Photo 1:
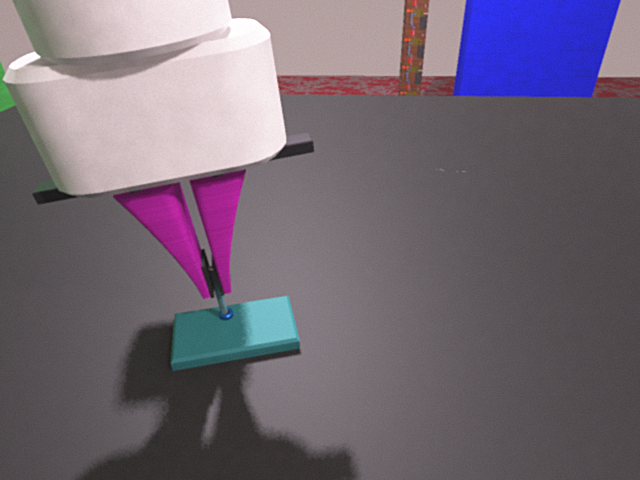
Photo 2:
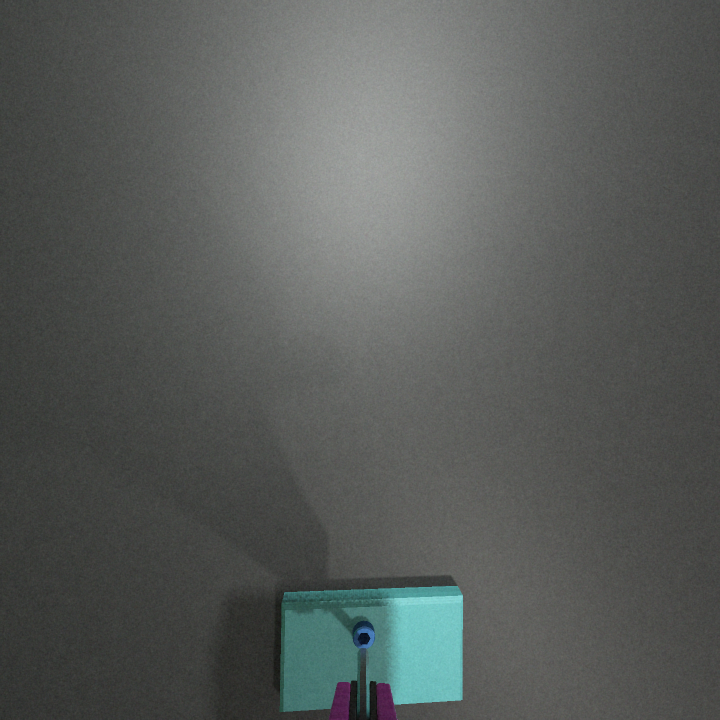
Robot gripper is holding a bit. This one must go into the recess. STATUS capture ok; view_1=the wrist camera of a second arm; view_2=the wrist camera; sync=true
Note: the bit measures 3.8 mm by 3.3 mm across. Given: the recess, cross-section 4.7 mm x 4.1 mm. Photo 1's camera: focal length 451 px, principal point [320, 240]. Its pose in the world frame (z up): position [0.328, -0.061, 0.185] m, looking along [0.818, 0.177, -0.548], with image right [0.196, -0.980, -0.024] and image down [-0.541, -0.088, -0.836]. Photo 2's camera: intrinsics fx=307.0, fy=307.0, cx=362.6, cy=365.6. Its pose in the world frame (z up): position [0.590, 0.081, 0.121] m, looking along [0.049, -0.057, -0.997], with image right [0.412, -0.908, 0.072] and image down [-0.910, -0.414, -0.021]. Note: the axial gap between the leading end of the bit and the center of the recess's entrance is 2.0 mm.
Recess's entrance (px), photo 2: [364, 638]
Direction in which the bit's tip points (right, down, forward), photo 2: [0.00, -0.03, 1.00]
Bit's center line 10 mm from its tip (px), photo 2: [363, 682]
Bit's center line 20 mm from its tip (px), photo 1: [216, 286]
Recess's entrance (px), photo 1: [225, 311]
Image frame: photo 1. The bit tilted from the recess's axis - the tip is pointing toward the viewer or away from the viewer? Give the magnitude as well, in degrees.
3 degrees away
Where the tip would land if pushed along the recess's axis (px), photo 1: [225, 315]
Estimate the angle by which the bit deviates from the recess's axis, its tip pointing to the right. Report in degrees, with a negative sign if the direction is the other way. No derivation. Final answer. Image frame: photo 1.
+5
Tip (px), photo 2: [363, 651]
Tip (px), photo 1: [224, 312]
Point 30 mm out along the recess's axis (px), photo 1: [218, 270]
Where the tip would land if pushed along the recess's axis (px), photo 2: [362, 646]
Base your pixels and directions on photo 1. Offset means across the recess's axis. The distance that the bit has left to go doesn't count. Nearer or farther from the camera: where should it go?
farther
